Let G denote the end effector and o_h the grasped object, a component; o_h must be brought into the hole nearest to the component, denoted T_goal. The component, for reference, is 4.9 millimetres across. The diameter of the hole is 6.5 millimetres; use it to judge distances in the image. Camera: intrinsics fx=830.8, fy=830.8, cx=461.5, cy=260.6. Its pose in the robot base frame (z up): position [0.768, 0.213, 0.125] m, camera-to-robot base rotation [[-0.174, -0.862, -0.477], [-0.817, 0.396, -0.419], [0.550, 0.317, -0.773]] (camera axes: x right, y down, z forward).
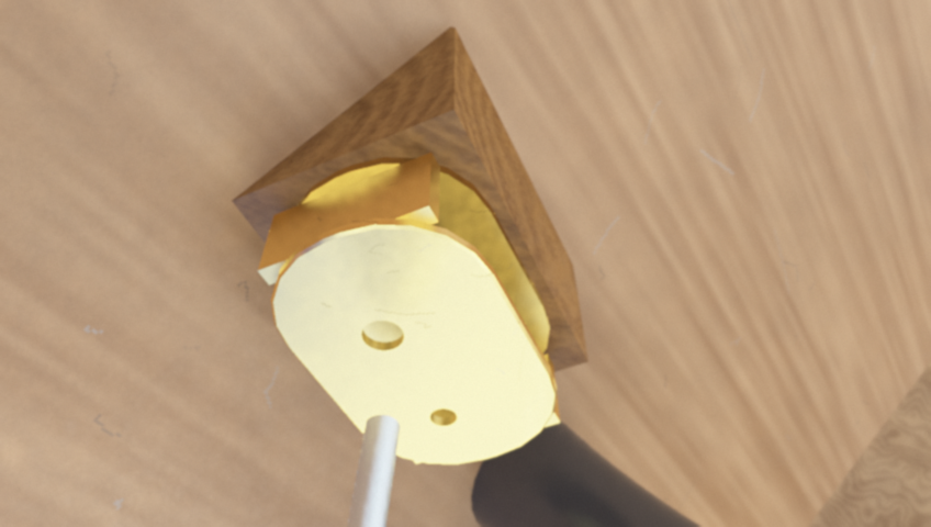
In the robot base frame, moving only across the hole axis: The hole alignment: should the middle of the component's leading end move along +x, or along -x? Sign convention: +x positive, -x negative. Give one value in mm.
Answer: 3
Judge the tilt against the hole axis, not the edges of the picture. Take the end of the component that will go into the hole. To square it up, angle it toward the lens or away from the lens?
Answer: Away from the lens
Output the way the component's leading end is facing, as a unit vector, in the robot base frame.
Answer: [0.22, -0.63, -0.75]
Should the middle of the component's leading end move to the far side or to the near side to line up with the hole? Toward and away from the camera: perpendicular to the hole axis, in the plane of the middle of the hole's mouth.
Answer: near side
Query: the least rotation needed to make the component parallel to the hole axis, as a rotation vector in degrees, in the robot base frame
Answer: [4, 2, 0]
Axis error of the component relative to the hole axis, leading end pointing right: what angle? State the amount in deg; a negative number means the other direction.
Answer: 3
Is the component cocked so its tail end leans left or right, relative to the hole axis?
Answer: left
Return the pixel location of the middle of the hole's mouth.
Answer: x=382, y=335
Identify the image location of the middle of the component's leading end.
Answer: x=383, y=422
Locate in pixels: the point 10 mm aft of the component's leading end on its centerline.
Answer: x=373, y=484
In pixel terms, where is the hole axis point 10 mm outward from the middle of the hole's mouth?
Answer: x=377, y=385
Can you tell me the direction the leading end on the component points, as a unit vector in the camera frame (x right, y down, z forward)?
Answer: [0.06, -0.68, 0.73]
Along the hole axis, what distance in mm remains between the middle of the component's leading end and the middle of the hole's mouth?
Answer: 14 mm
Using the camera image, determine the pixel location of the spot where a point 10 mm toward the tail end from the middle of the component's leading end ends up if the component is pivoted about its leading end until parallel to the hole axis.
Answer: x=377, y=483
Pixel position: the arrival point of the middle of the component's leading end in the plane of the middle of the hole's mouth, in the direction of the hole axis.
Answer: x=390, y=348
